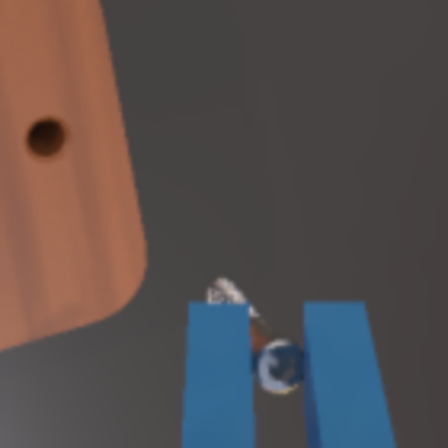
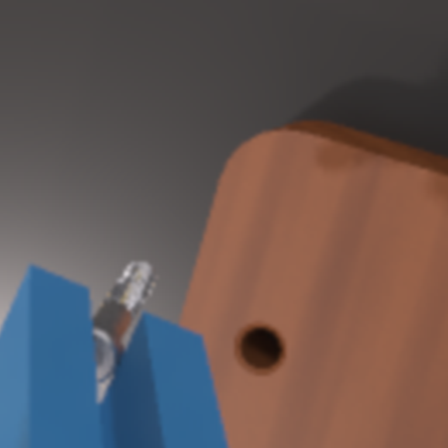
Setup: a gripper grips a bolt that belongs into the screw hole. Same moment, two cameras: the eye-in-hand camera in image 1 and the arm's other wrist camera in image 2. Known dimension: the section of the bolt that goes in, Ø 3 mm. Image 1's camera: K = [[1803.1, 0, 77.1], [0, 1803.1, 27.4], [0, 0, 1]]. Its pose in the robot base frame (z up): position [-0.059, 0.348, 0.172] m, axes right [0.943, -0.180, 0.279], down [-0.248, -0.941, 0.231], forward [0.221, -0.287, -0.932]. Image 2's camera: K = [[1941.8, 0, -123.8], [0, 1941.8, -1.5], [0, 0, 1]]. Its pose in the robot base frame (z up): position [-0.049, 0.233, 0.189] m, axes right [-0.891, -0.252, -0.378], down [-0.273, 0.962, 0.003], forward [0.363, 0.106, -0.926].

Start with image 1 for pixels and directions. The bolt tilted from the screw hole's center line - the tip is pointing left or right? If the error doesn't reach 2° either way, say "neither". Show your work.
Tip at (221, 293)
20 mm back along its center line: (274, 358)
If it were straight, that would be at (301, 378)
The difference has a component of 26.9 px left
At about 10.7 px/mm, that's 26.9 / 10.7 = 2.5 mm
Its rear end leans asin(2.5 / 20) = 7° that way, so its tip points right
So: right

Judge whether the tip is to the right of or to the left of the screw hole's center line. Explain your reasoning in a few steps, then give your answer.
Tip at (221, 293), screw hole at (47, 139)
Gap along the axis ≈ 29.5 mm
Pushed straight in, it lands at (129, 197)
Its miss has a component of 81.6 px right
Scale that way ≈ 8.59 px/mm
Offset = 81.6 / 8.59 = 9.5 mm
So: right

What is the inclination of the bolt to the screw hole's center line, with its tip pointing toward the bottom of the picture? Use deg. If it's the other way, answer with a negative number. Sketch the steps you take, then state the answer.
Tip at (221, 293)
20 mm back along its center line: (274, 358)
If it were straight, that would be at (301, 378)
The difference has a component of 21.3 px toward the top of the picture
At about 10.58 px/mm, that's 21.3 / 10.58 = 2.0 mm
Its rear end leans asin(2.0 / 20) = 6° that way, so its tip points toward the bottom of the picture
So: 6

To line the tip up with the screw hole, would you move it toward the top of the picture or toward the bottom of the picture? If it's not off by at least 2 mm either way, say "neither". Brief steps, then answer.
Tip at (221, 293), screw hole at (47, 139)
Gap along the axis ≈ 29.5 mm
Pushed straight in, it lands at (129, 197)
Its miss has a component of 65.8 px toward the bottom of the picture
Scale that way ≈ 8.49 px/mm
Offset = 65.8 / 8.49 = 7.8 mm
So: up

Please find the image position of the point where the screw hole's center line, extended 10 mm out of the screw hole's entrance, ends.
(72, 166)

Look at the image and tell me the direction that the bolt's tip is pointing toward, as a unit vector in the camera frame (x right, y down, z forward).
[-0.15, -0.14, 0.98]

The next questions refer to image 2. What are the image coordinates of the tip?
(140, 277)

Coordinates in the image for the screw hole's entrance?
(259, 348)

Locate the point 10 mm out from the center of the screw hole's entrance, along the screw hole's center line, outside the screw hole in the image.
(240, 366)

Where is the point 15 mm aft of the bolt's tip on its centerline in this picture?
(107, 328)

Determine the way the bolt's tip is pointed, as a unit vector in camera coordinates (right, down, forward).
[0.31, -0.15, 0.94]

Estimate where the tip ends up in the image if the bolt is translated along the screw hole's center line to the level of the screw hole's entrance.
(211, 238)

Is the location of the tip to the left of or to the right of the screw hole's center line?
left

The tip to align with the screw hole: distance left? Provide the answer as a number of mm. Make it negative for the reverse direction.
-5.0
